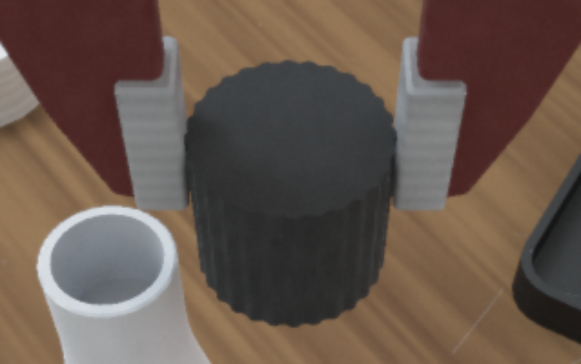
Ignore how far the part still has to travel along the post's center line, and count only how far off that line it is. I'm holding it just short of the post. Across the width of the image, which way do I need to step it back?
To the left.
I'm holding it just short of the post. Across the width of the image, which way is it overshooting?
To the right.
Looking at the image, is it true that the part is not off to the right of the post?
No
